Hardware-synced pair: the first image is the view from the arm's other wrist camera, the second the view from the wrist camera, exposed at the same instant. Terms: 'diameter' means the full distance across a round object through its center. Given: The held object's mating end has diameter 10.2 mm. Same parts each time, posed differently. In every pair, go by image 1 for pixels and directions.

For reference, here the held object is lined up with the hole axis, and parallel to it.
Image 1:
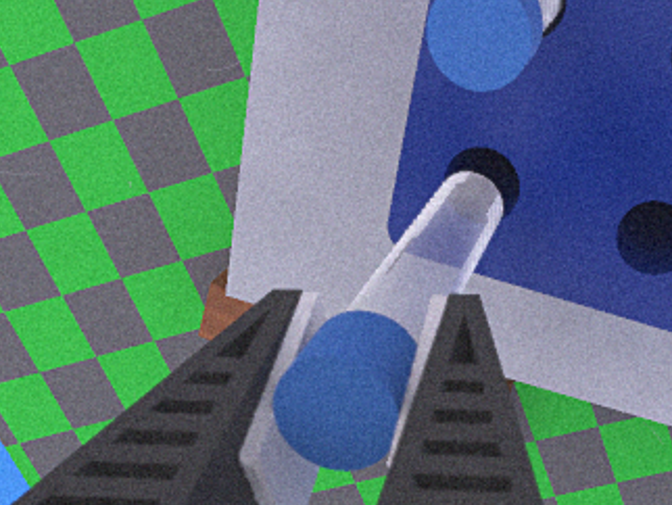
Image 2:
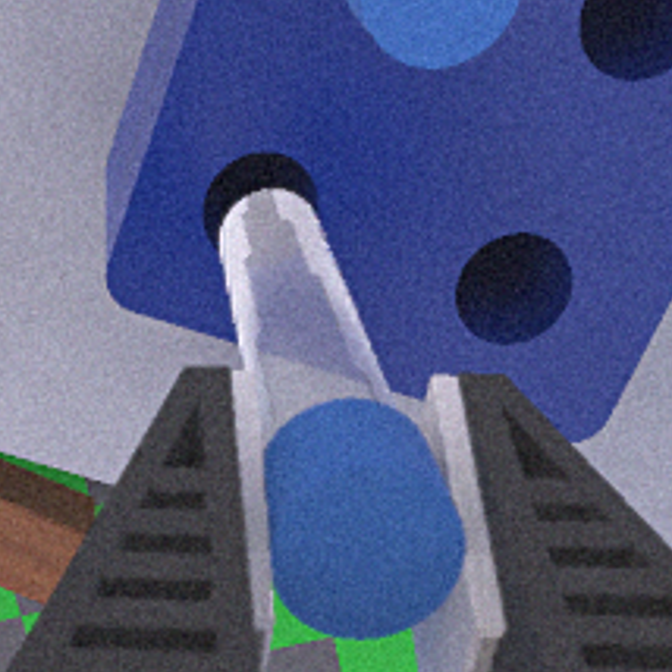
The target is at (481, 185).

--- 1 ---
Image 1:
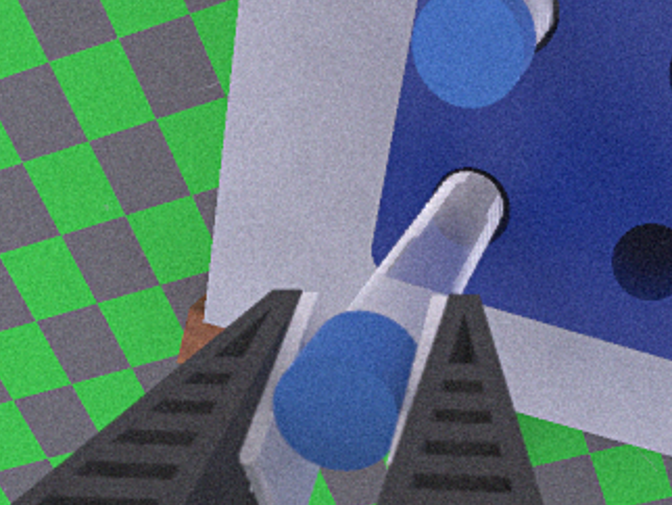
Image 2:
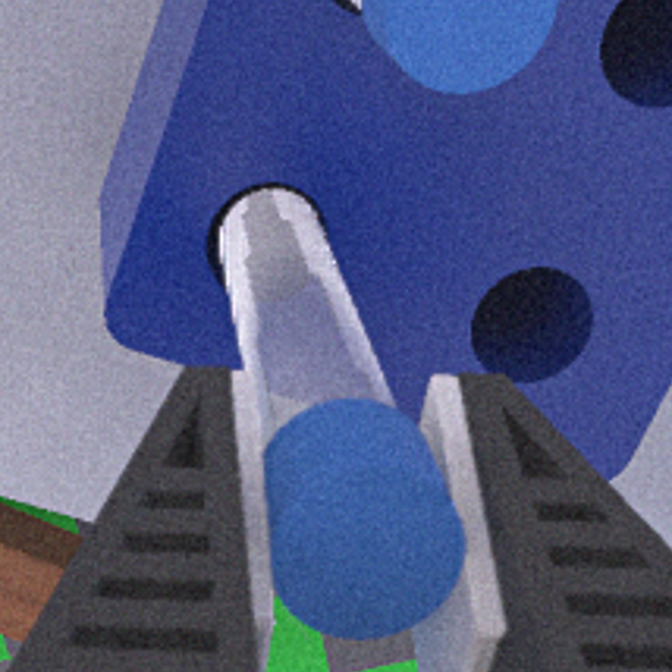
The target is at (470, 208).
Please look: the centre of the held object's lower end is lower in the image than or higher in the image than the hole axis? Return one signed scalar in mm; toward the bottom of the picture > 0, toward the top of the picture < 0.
-0.8

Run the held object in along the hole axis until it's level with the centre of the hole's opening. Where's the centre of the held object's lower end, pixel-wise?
(471, 202)

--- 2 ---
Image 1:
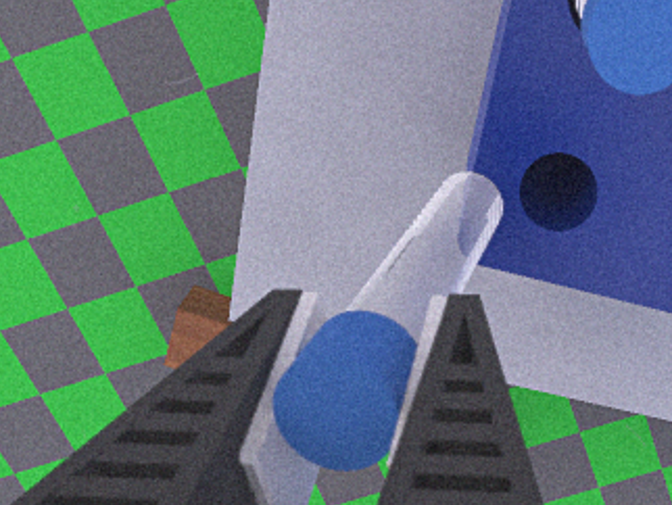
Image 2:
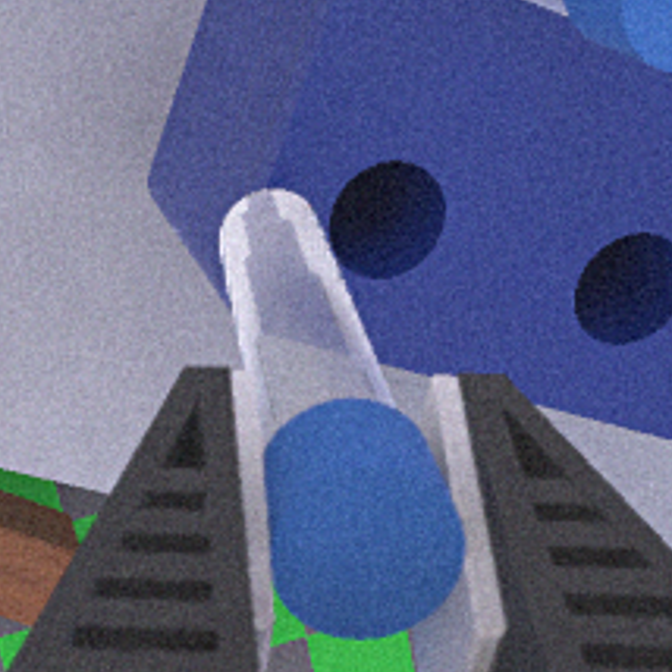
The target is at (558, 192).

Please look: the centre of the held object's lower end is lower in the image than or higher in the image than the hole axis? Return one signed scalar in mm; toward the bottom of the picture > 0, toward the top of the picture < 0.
0.1

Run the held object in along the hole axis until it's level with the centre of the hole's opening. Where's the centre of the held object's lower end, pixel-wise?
(471, 195)
